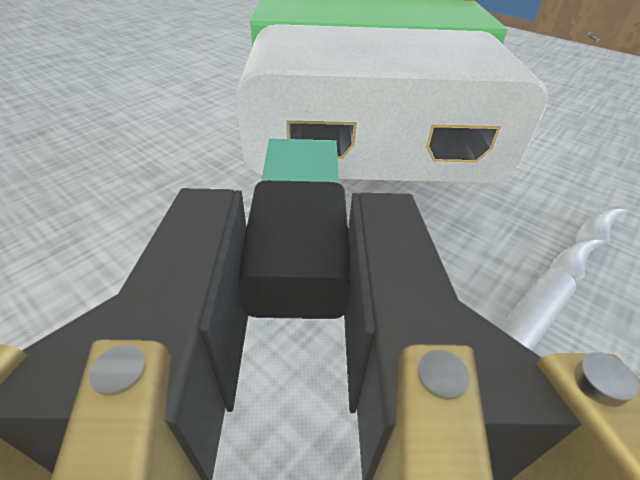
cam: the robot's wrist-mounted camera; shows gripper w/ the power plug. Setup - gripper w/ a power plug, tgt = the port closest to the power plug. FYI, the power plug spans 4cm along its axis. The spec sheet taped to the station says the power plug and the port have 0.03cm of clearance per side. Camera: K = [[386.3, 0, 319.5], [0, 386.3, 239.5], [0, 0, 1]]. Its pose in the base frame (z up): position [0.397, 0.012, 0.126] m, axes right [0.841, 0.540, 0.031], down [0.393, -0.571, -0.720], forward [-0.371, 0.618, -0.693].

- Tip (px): [302, 155]
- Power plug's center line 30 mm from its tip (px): [297, 251]
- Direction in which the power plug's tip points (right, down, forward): [0.00, -0.69, 0.72]
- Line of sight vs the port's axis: 29.4 degrees
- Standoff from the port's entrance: 9.6 mm
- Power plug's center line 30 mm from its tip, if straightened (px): [297, 251]
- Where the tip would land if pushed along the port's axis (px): [303, 133]
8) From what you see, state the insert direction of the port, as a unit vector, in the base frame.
[-0.54, 0.84, 0.00]
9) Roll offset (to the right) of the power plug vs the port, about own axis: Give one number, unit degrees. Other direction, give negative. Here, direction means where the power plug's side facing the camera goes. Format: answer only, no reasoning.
0.0
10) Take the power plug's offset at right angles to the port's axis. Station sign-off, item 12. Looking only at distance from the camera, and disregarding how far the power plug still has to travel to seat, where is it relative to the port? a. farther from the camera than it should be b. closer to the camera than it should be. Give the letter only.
b
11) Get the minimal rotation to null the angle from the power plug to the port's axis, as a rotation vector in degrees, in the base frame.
[0, 0, 0]
